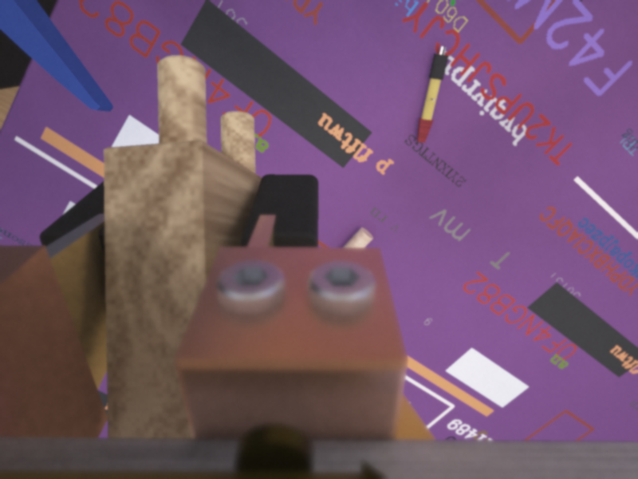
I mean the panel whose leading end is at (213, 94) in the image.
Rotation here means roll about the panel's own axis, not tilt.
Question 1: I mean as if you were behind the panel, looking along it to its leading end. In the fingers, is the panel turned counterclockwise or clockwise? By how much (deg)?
counterclockwise, 9 degrees
